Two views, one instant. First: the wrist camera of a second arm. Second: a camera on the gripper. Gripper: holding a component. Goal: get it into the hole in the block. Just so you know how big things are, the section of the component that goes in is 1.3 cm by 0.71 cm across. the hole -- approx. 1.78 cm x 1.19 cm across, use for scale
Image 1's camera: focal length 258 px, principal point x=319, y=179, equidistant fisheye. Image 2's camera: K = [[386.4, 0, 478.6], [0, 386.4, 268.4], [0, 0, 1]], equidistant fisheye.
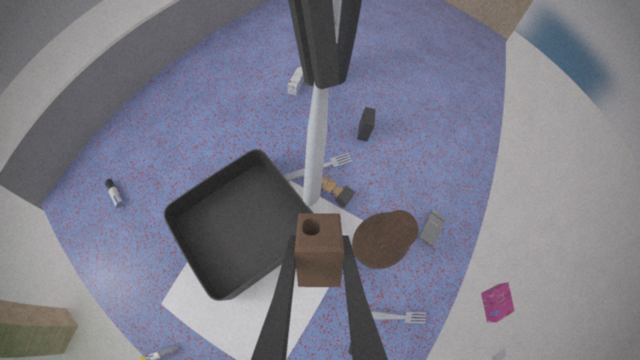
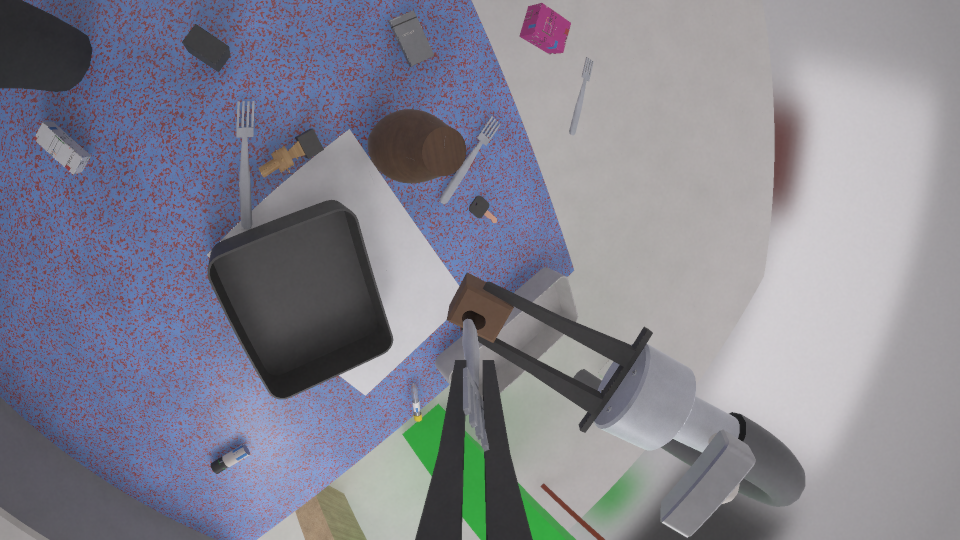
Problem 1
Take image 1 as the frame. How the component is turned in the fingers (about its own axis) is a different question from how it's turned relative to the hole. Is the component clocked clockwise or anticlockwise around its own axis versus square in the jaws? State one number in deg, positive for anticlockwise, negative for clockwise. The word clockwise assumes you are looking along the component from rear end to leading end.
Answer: 23

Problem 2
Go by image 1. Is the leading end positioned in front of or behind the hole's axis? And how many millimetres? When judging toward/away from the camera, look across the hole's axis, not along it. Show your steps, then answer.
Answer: Image 1: leading end at x=311, y=203, hole at x=311, y=226
Image 2: leading end at x=469, y=326, hole at x=473, y=320
Let g be the gap along the axis, d the offset away from image 1's camera, and s the offset to the right in image 1
s ≈ 0.3 mm
In image 1 it looks 15.2 mm out along the axis: 0.75 g + 0.66 d = 15.2
In image 2 it looks -2.8 mm across the axis (right is positive): -0.9 d + 0.45 s = -2.8
Solving: g = 17.4 mm, d = 3.3 mm
=> behind, 3.3 mm

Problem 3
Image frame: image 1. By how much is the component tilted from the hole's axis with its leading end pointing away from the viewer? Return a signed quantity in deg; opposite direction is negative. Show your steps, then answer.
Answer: If it were straight, the component would be seen about 54° from end-on
It's seen about 55° from end-on
Its rear end leans 55 - 54 = 1° away from the viewer, so its leading end points toward the viewer
=> -1

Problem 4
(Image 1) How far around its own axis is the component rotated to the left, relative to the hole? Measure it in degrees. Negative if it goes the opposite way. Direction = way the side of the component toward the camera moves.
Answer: 39
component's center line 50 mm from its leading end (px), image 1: x=317, y=129
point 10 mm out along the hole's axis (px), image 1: x=310, y=215
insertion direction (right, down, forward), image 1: [0.00, 0.86, 0.51]
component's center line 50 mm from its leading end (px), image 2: x=471, y=350
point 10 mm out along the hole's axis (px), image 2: x=474, y=325
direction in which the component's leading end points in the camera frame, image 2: [-0.04, -0.12, 0.99]
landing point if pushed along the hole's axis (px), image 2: x=469, y=318
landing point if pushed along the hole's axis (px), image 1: x=311, y=223

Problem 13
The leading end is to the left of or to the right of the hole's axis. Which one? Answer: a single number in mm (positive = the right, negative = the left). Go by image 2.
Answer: -2.8

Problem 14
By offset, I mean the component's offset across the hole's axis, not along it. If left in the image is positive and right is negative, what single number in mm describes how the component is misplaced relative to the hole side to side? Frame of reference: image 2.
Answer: +2.8 mm
